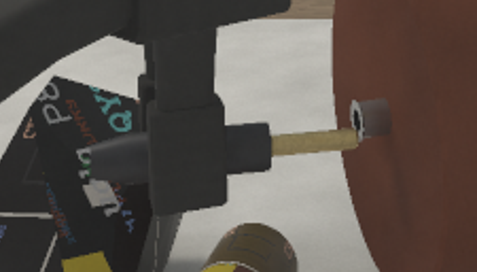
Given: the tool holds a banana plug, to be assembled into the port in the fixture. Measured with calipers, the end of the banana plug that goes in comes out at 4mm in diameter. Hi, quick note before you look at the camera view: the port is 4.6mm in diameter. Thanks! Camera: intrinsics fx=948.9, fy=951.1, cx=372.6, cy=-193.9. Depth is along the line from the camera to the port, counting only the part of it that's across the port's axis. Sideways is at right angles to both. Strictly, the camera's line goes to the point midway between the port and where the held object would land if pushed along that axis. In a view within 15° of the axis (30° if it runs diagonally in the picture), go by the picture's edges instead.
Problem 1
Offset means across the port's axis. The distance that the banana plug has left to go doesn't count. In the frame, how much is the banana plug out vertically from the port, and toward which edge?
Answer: 3.4 mm, toward the bottom edge
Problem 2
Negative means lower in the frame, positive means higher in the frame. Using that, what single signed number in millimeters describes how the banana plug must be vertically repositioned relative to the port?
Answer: +3.4 mm
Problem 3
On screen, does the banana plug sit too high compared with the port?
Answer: No
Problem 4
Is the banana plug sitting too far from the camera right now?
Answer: No
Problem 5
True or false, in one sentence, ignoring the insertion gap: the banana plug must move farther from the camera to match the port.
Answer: True, it must move farther from the camera.
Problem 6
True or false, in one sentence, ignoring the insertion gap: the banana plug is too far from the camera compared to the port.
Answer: False, it is not too far from the camera.
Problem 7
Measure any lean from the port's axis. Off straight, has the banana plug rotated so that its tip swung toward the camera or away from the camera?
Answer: Toward the camera
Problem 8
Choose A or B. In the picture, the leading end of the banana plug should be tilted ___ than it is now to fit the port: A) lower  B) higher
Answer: B
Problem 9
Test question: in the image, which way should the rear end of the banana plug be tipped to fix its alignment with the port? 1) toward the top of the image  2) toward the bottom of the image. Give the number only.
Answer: 2
